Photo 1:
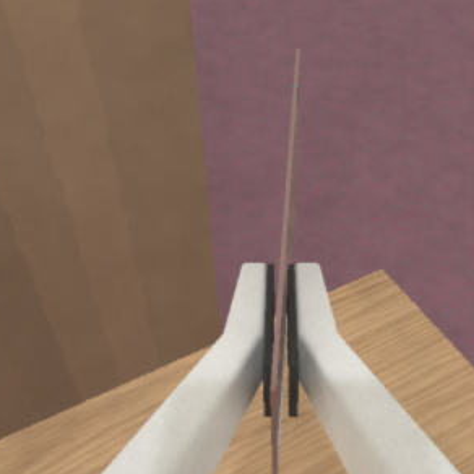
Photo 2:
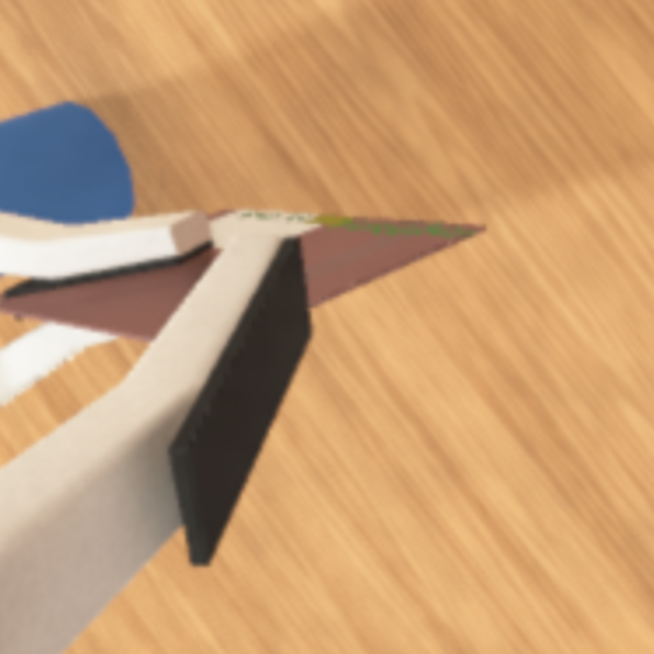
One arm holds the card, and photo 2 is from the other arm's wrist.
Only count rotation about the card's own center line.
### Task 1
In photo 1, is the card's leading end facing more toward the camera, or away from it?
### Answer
away

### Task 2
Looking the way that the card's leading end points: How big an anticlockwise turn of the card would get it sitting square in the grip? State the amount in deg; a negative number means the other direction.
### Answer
0

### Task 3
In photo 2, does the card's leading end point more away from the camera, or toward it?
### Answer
toward

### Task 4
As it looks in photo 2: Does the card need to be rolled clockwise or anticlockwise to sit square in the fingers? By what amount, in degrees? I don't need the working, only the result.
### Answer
0 degrees
